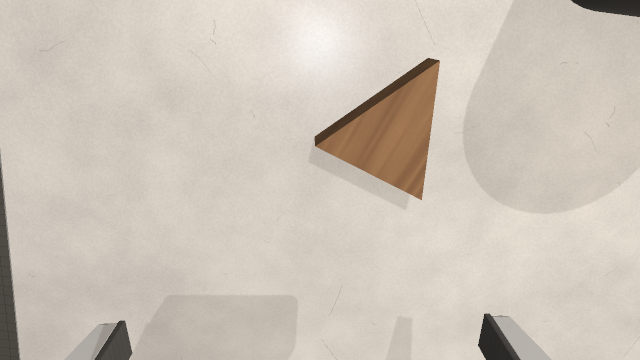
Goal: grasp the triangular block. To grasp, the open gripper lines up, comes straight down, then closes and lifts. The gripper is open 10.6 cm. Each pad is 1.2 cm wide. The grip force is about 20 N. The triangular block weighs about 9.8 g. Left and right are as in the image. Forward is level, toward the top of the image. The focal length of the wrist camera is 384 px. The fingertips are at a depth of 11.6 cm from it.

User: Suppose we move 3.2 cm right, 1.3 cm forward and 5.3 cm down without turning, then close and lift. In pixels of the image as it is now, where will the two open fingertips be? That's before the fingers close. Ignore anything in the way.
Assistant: (256, 215) and (505, 213)

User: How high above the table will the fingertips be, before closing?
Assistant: 0.8 cm

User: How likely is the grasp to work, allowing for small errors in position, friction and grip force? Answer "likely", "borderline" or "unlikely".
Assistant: unlikely

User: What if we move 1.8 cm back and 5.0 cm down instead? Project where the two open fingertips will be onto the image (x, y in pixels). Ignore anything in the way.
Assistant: (186, 283) and (426, 280)

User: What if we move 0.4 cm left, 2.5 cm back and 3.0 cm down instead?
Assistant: (164, 331) and (430, 325)

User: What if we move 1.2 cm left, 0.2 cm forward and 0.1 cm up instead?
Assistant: (84, 333) and (442, 326)

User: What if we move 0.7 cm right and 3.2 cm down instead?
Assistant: (184, 272) and (463, 268)

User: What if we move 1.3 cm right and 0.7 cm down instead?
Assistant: (182, 317) and (510, 311)

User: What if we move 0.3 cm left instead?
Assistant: (120, 336) and (472, 329)
